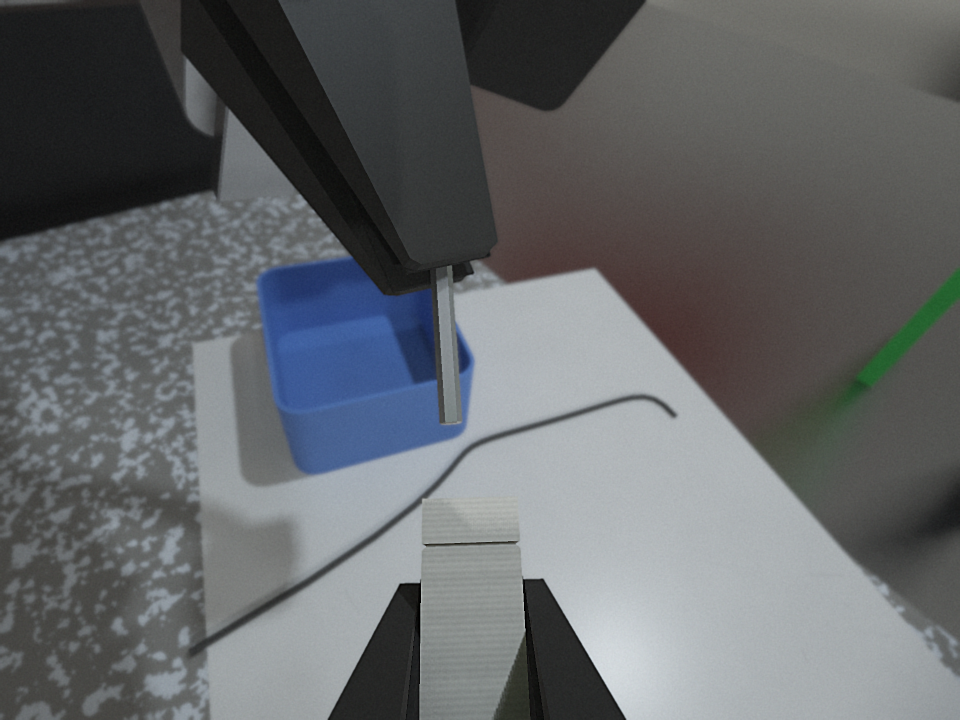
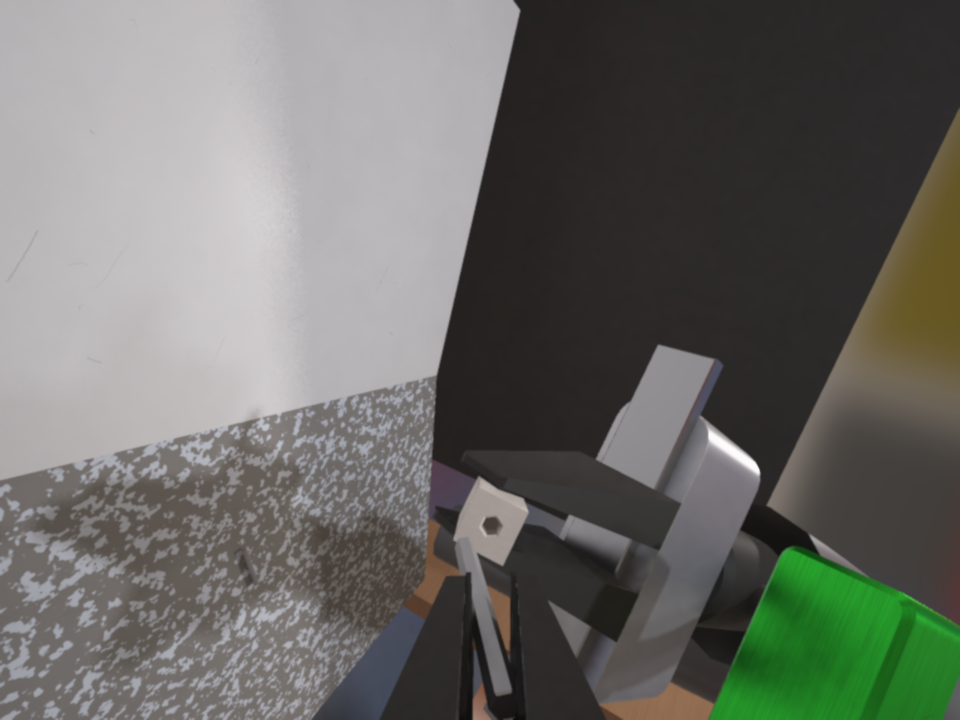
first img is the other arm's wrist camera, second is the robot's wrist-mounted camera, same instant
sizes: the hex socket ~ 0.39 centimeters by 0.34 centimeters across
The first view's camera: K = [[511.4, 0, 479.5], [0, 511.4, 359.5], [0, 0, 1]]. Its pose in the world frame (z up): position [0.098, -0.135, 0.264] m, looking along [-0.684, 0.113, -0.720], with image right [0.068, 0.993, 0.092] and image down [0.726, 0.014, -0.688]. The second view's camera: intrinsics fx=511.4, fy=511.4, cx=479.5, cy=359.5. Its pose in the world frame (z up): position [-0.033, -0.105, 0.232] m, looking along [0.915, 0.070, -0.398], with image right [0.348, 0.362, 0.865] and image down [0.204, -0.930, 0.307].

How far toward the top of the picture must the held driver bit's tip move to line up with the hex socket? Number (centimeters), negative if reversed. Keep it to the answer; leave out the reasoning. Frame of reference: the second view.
+0.04

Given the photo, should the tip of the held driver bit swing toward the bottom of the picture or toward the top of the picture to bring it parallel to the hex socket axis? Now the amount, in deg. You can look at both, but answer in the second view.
7 degrees down

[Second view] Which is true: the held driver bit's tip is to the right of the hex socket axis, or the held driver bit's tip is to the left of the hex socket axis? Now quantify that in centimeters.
0.48 cm left

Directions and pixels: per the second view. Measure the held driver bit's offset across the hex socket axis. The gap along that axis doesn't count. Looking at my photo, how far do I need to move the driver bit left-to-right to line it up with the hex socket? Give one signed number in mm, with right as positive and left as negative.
+4.8 mm

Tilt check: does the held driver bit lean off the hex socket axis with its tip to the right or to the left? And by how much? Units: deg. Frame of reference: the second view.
8 degrees left

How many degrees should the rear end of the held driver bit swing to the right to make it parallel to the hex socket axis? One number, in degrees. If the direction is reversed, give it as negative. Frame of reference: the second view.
-8
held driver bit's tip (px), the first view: (451, 424)
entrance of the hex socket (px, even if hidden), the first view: (470, 502)
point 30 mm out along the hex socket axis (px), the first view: (465, 298)
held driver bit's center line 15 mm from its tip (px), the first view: (444, 324)
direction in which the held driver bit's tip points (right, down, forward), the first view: [0.08, 0.98, -0.20]
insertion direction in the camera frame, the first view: [0.03, 0.92, -0.38]
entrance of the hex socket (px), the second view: (491, 526)
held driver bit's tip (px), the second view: (464, 545)
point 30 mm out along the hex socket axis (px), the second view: (492, 579)
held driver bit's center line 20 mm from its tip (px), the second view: (479, 605)
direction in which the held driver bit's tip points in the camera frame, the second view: [-0.13, -0.05, 0.99]
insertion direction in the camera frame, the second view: [0.01, 0.08, 1.00]
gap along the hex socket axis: 1.17 cm
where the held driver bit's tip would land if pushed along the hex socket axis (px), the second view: (466, 528)
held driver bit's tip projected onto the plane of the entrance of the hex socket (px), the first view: (451, 506)

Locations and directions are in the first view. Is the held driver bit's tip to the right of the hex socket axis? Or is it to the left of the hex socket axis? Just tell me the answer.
left

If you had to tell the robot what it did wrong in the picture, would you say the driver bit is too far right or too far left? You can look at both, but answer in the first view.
I'd say it's too far left.
